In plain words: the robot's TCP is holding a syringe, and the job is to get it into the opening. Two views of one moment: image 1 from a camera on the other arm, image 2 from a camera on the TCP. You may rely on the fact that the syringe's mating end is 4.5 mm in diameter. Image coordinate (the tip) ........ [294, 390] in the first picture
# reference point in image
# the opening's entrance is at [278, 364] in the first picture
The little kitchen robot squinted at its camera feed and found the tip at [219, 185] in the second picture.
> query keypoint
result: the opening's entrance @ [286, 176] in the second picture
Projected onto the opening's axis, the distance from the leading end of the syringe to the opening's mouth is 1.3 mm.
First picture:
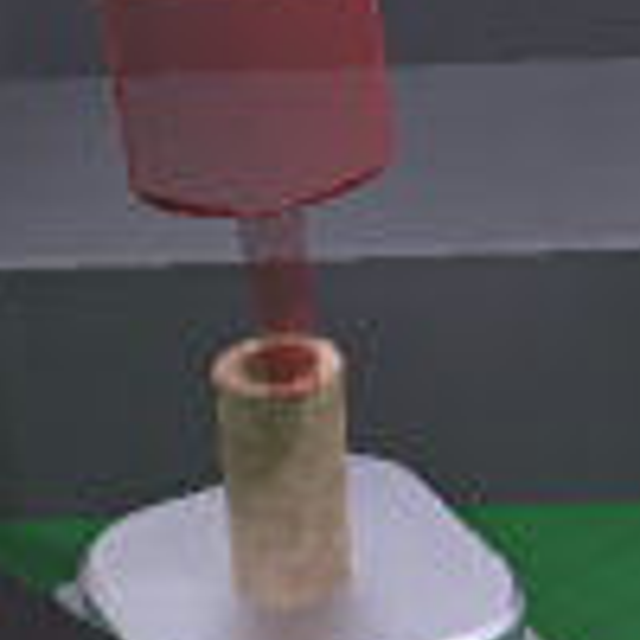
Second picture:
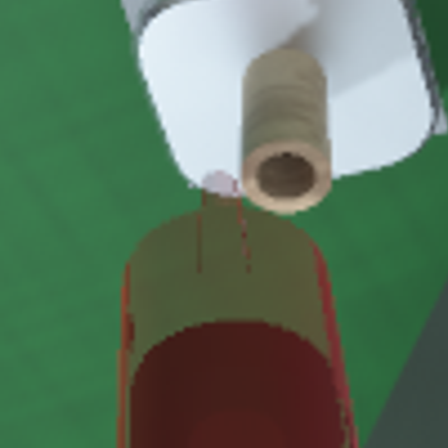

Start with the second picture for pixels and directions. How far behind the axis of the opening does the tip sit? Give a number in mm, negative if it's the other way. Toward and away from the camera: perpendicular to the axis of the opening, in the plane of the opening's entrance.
0.3
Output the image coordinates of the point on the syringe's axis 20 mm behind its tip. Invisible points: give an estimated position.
[227, 304]
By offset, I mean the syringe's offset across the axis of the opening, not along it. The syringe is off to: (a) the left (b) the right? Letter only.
a
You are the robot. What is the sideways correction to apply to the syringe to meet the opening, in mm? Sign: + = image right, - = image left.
+6.5 mm
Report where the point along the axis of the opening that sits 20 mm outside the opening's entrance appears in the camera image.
[288, 303]
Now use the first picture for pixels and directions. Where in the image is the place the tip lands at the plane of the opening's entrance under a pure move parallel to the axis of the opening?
[295, 406]
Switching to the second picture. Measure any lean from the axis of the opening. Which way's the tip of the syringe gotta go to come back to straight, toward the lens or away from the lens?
Toward
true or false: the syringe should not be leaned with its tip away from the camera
true
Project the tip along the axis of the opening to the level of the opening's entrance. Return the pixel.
[219, 178]
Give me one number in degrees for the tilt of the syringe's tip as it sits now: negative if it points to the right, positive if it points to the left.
+3.5°
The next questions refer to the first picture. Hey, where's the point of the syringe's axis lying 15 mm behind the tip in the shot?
[267, 196]
